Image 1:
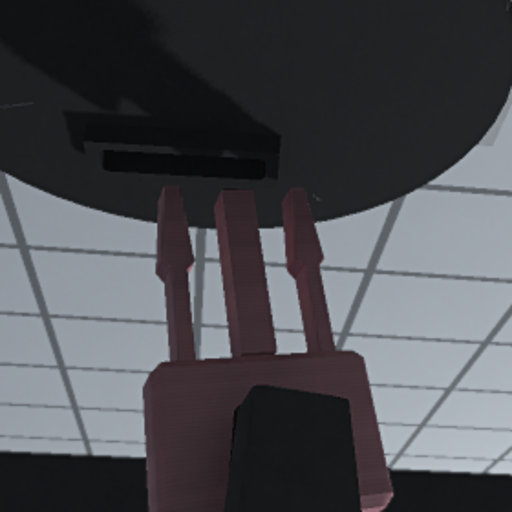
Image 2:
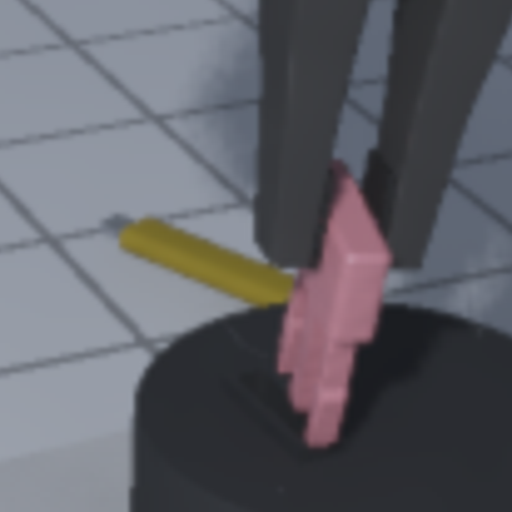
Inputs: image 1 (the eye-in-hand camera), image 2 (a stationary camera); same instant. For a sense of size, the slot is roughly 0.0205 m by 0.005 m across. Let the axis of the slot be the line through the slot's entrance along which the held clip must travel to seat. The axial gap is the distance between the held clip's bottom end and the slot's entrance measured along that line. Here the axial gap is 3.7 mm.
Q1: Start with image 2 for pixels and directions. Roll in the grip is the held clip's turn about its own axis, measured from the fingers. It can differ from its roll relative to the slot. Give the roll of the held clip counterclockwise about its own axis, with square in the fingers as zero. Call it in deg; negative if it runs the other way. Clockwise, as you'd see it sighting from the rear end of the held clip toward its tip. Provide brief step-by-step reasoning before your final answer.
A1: Across its tip, its midline runs from [292, 404] to [318, 402]
Square in the fingers, that would run from [292, 403] to [318, 402]
So it's rolled about 1° counterclockwise
So: 1
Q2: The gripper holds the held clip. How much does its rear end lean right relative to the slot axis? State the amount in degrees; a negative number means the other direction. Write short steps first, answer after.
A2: Tip at [305, 403]
30 mm back along its center line: [338, 243]
If it were straight, that would be at [317, 222]
The difference has a component of 22.2 px right
At about 7.07 px/mm, that's 22.2 / 7.07 = 3.1 mm
Its rear end leans asin(3.1 / 30) = 6° that way, so its tip points left
So: 6
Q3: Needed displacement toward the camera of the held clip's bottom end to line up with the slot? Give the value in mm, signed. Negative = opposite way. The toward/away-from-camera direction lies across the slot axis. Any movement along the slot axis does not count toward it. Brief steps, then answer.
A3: Image 2: tip at [305, 403], slot at [283, 404]
Image 1: tip at [232, 195], slot at [183, 165]
Let g be the gap along the axis, d the offset away from image 2's camera, and s the offset to the right in image 2
s ≈ 3.3 mm
In image 2 it looks 0.4 mm out along the axis: 0.86 g + 0.51 d = 0.4
In image 1 it looks 6.4 mm across the axis (right is positive): -0.9 d + 0.44 s = 6.4
Solving: g = 3.7 mm, d = -5.5 mm
So: -5.5
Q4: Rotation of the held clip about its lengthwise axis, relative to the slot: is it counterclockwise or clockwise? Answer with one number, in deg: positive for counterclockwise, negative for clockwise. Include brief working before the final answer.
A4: Across its tip, its midline runs from [292, 404] to [318, 402]
Matched to the slot, that would run from [293, 406] to [317, 400]
So it's rolled about 14° clockwise
So: -14
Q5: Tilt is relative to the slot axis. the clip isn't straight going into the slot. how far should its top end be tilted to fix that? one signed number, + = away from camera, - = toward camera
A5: +10°
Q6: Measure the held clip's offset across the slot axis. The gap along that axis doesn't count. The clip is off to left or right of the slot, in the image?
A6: Right
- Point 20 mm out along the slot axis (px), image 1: [162, 320]
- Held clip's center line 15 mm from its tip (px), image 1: [248, 311]
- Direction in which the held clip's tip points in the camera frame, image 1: [-0.19, -0.78, 0.60]
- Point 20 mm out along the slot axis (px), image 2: [290, 287]
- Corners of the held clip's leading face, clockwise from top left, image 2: [276, 365], [302, 363], [335, 443], [308, 444]
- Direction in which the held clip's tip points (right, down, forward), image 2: [-0.09, 0.82, 0.56]
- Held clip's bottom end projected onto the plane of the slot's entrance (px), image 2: [304, 425]
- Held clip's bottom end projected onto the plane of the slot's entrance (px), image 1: [235, 169]
